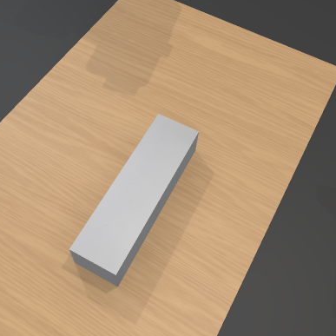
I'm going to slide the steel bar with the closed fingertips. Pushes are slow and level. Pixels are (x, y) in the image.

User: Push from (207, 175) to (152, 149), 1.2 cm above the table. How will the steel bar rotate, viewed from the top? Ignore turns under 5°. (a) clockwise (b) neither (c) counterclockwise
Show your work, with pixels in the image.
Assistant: In the image, it goes mostly left.
The center of mass is at (139, 194).
The push's line passes above the center of mass.
Pushing left, above the center of mass, turns it counterclockwise.
Answer: c
